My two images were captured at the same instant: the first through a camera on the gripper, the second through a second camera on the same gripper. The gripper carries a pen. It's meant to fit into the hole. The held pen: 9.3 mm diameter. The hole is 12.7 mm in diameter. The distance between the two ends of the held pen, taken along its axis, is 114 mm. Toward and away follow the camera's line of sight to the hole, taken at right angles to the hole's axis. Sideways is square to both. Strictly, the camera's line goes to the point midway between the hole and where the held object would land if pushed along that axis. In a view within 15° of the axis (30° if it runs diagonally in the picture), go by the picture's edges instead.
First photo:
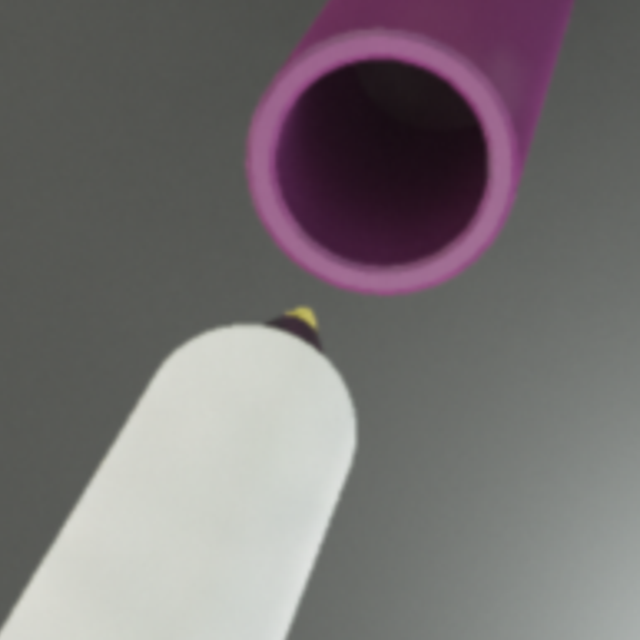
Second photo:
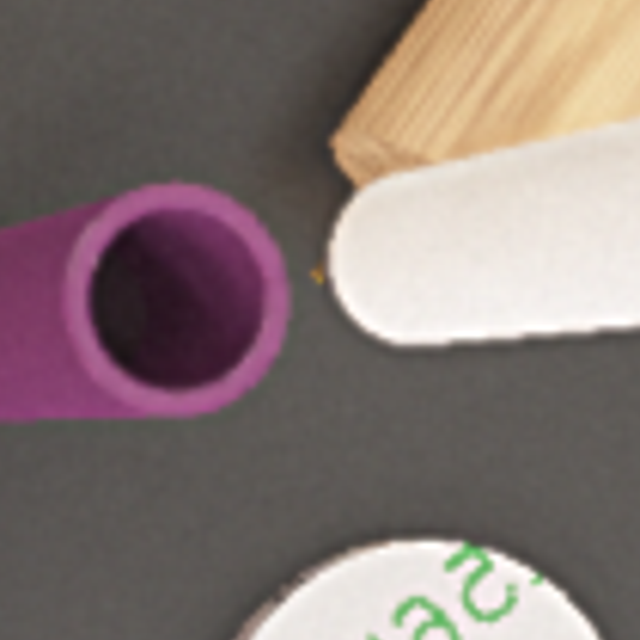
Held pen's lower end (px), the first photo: (303, 317)
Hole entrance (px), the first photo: (381, 164)
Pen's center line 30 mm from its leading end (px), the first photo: (197, 535)
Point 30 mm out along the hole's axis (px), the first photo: (311, 309)
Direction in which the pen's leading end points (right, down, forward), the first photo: [0.01, -0.16, 0.99]
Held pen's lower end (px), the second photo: (322, 272)
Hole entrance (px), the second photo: (179, 298)
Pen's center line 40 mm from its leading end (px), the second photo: (562, 234)
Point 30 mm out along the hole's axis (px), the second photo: (304, 279)
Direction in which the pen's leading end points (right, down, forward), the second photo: [-0.40, 0.08, 0.91]
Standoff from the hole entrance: 32.8 mm
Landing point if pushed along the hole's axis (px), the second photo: (183, 294)
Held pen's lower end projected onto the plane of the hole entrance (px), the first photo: (381, 157)
